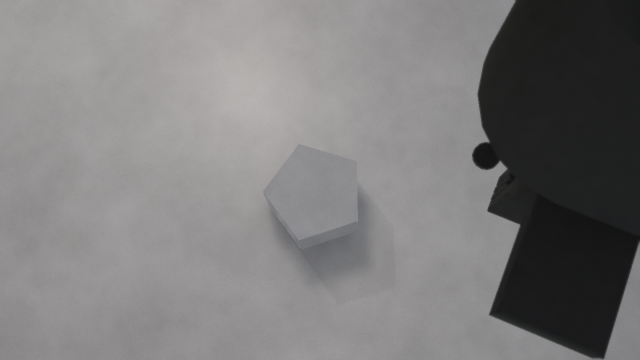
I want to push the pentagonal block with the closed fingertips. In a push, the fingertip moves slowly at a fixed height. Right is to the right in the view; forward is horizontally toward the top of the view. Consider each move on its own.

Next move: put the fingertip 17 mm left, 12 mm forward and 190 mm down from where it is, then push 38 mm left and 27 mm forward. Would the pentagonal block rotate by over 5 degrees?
No.

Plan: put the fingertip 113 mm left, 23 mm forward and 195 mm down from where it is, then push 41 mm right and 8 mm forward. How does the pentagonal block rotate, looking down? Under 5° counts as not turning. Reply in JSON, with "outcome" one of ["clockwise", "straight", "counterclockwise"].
{"outcome": "counterclockwise"}

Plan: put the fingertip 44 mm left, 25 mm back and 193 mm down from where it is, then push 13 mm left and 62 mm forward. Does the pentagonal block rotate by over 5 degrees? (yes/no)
no

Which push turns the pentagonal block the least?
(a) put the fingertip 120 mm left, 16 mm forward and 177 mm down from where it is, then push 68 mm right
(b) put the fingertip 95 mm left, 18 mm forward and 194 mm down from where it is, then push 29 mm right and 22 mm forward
(b)
